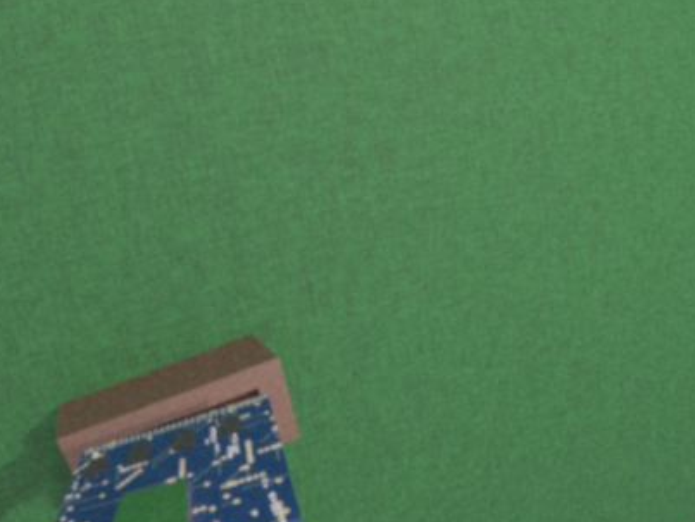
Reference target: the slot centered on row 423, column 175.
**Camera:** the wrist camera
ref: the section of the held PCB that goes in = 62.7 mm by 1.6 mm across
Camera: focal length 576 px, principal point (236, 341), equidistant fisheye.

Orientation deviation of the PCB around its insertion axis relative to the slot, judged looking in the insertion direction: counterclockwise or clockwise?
counterclockwise
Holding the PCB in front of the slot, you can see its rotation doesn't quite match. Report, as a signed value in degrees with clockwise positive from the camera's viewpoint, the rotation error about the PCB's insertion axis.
-2 degrees
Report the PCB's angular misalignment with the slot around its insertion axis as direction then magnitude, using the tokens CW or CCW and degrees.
CCW 2
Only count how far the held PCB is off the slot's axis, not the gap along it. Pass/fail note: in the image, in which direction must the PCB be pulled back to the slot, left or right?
Right
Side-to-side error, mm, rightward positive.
-1 mm
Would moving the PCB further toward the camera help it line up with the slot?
No
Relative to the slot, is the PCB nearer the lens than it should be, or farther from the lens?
Nearer
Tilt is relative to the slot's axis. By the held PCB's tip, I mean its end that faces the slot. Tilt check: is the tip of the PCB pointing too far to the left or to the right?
right
